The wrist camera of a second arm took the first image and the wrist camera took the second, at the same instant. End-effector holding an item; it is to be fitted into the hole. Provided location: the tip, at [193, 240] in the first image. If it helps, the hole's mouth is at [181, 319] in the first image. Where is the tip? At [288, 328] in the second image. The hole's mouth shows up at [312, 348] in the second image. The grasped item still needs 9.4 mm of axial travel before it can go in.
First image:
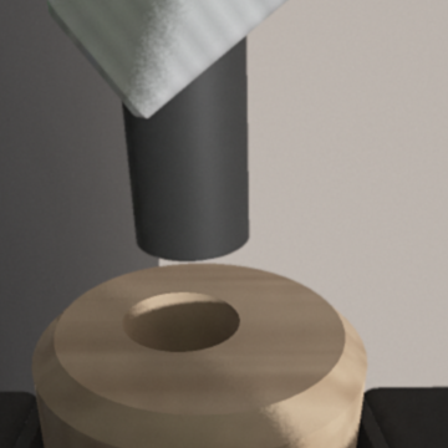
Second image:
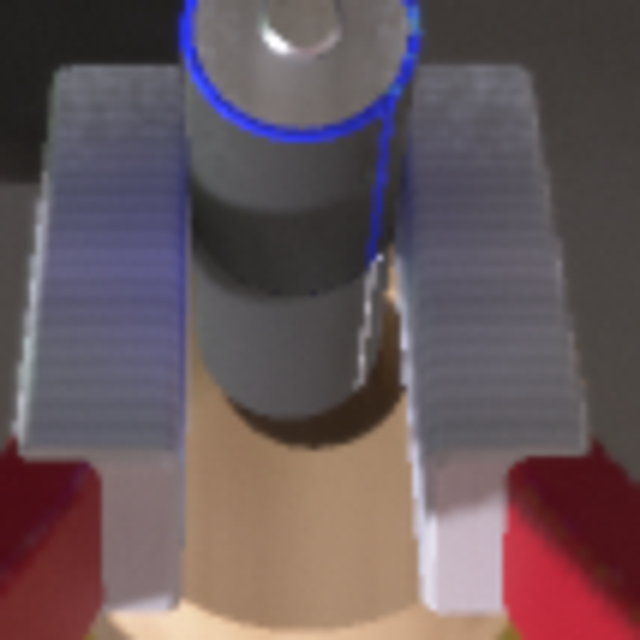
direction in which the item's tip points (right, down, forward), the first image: [0.04, 0.89, 0.45]
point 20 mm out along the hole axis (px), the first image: [176, 122]
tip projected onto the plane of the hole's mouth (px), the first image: [194, 327]
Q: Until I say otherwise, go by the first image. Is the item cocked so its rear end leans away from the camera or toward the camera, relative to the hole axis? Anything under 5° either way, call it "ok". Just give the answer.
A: ok
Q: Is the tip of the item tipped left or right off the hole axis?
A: right
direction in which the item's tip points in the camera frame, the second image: [-0.01, 0.50, 0.86]
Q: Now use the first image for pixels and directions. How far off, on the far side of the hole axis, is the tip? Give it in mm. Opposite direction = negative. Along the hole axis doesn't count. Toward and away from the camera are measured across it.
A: -1.6
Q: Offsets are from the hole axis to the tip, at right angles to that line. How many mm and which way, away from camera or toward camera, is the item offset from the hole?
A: 1.6 mm toward the camera.
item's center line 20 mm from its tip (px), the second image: [293, 210]
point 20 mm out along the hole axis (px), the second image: [320, 252]
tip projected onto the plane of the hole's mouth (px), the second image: [286, 370]
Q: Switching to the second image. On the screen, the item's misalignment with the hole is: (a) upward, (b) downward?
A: (b) downward
